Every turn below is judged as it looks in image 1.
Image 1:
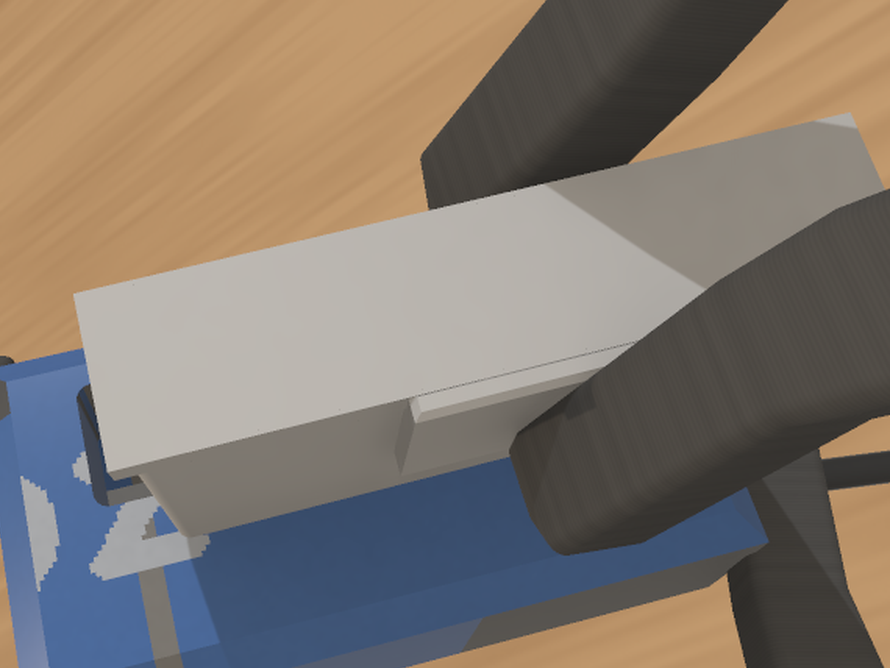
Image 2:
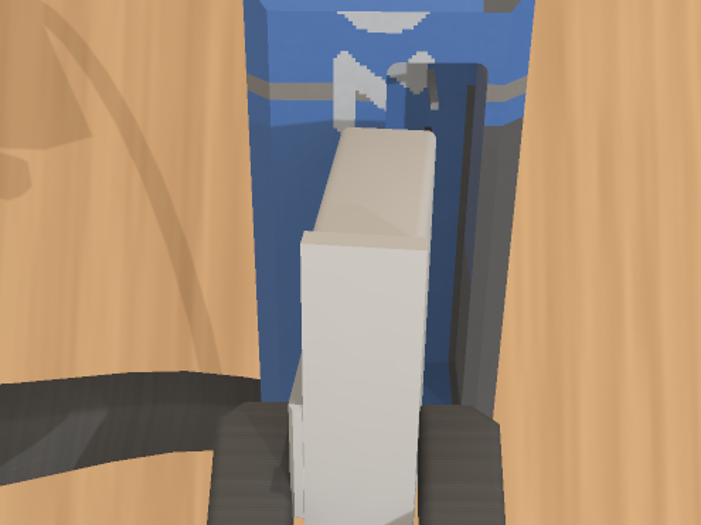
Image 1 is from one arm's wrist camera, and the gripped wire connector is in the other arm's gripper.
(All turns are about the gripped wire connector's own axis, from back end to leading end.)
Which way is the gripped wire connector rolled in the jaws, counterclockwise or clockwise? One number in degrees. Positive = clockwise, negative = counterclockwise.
0
